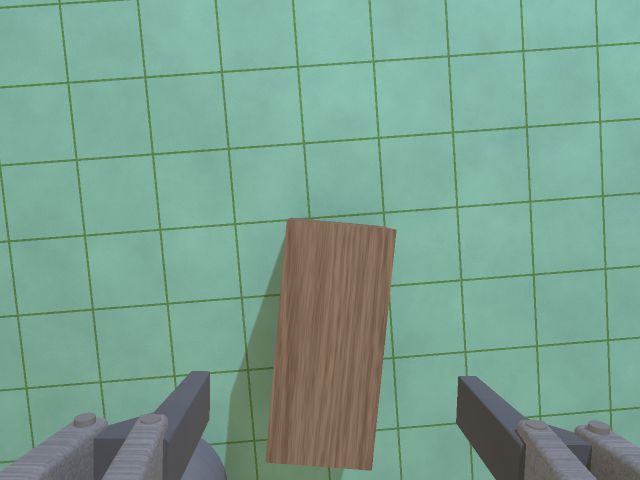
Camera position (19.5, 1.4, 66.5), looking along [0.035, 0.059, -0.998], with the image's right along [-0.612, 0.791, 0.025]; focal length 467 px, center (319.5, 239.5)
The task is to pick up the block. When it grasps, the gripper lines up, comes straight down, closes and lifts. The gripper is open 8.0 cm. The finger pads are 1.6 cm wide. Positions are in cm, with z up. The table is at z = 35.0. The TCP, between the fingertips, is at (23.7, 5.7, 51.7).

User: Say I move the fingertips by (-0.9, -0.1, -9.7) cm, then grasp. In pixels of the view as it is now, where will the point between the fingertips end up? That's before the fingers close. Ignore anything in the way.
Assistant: (333, 310)

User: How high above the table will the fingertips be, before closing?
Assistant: 7.0 cm

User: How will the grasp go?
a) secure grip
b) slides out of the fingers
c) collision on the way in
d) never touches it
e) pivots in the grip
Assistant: d

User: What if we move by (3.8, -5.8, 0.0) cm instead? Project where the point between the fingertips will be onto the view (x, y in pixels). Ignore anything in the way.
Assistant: (116, 382)

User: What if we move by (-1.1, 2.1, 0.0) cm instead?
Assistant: (404, 409)

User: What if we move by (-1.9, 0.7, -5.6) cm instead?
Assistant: (366, 323)

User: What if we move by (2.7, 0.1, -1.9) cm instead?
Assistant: (287, 436)
